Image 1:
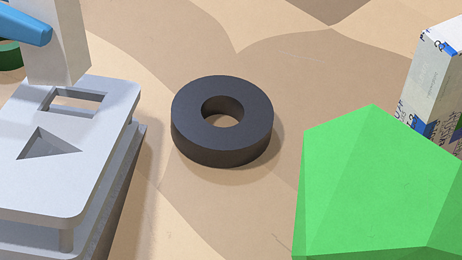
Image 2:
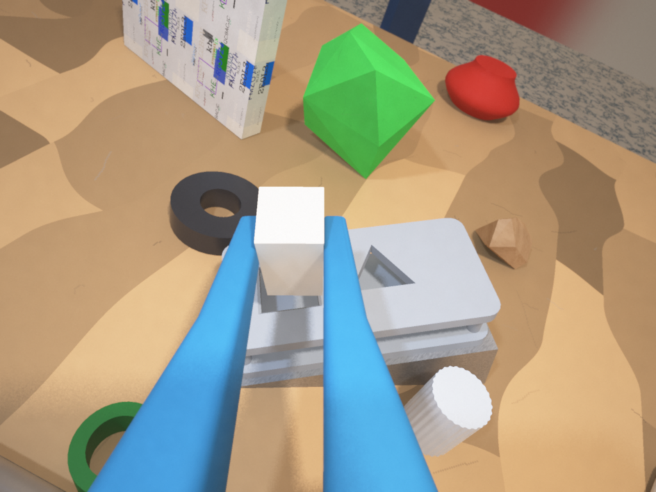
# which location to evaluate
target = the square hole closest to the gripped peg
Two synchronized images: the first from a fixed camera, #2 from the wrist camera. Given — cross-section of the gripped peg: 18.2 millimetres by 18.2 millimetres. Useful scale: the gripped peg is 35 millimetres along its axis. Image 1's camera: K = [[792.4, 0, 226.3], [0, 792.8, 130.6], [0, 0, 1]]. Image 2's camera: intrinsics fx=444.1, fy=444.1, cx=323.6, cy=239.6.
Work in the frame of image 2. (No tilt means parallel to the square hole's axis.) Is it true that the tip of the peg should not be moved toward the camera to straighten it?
No
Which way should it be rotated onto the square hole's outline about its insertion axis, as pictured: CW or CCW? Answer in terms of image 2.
CCW
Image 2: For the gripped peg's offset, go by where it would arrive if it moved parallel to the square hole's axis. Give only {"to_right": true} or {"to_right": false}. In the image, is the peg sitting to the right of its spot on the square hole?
{"to_right": true}
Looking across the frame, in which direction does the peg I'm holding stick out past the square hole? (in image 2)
To the right.
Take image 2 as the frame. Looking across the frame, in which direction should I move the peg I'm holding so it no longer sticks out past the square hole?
To the left.
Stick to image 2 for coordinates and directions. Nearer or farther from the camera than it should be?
nearer
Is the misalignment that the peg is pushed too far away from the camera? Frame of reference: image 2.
No
